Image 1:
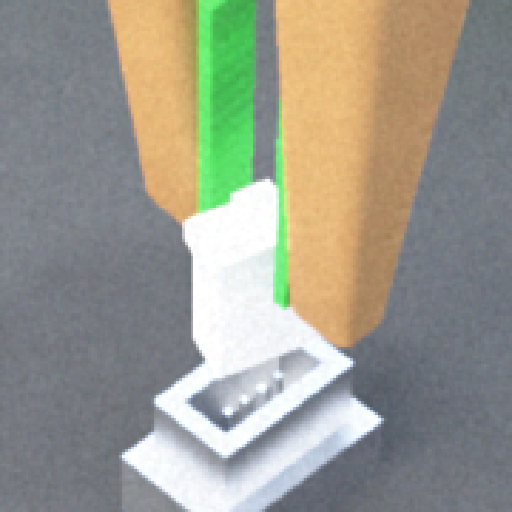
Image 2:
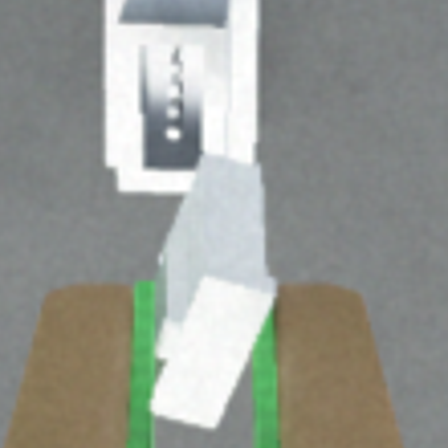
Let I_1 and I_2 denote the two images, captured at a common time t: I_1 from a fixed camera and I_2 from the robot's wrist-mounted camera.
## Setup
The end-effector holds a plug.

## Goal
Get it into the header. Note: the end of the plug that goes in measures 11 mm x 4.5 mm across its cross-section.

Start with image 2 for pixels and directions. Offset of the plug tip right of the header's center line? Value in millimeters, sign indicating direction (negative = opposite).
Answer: 4.4
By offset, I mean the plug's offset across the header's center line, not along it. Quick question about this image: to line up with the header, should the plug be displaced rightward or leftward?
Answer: It should be displaced leftward.
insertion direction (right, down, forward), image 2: [0.09, -0.41, 0.91]
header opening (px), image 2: (171,110)
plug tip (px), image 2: (208,211)
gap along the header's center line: 11.2 mm
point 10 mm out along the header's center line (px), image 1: (255,304)
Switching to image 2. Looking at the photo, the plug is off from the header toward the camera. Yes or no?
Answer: No
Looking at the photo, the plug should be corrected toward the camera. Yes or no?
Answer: Yes
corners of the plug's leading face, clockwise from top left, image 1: (194,340), (315,293), (339,333), (218,380)
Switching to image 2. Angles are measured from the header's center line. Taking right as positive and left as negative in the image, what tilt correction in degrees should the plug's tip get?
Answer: 6°
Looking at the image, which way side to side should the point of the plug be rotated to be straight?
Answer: Right
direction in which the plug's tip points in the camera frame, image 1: [0.13, 0.53, 0.84]
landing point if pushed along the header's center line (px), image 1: (264,424)
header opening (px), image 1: (253,382)
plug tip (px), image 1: (267,336)
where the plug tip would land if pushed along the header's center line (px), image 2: (220,141)
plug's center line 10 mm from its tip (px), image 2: (209,294)
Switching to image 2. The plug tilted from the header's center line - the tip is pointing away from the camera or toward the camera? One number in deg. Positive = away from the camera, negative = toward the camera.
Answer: -4
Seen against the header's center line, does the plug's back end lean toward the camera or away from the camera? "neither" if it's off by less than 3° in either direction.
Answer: away
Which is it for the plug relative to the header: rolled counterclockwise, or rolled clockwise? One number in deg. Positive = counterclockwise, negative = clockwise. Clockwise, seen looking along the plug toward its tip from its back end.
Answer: -19
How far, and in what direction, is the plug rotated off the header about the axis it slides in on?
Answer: 19 degrees clockwise
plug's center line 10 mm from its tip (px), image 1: (269,266)
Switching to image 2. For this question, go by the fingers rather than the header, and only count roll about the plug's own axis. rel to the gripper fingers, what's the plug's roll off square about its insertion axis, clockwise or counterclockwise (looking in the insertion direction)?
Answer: clockwise
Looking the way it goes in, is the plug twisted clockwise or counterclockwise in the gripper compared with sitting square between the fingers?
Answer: It's twisted clockwise in the gripper.
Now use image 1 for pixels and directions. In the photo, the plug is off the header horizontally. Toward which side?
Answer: The right side
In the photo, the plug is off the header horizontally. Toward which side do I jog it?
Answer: The left side
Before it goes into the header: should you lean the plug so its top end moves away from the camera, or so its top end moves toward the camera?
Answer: away
